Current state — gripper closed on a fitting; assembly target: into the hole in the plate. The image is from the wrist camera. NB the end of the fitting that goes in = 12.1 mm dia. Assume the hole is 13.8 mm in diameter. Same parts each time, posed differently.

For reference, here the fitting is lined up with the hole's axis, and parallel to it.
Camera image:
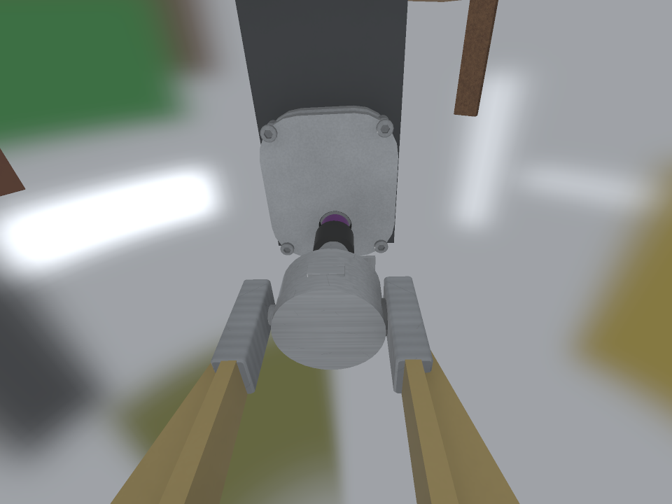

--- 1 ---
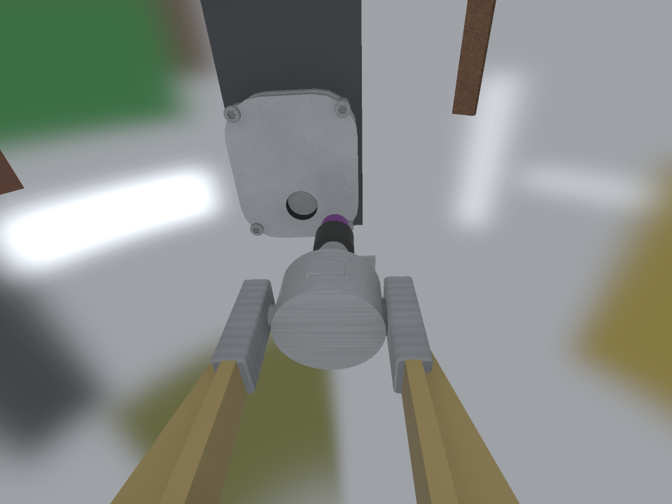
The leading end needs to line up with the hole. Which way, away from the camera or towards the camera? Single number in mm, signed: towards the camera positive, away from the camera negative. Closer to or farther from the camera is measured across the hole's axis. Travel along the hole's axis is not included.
2.0
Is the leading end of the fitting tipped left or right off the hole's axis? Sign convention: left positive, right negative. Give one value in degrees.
0.0
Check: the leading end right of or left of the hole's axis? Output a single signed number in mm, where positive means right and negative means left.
16.0
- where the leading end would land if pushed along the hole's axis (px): x=335, y=215
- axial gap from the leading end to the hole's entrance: 9.2 mm

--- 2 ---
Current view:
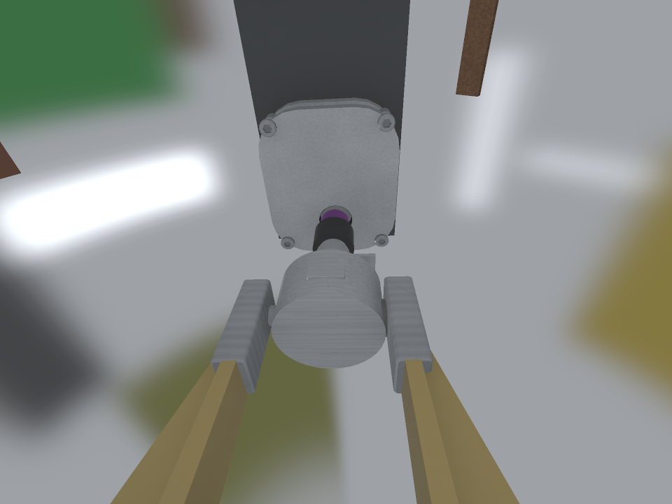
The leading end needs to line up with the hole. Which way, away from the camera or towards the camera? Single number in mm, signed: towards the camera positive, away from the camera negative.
0.0
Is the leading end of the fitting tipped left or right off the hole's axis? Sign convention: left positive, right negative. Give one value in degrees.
0.0
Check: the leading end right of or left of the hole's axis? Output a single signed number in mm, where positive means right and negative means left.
-0.3
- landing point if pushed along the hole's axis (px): x=335, y=219
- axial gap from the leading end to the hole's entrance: 0.9 mm
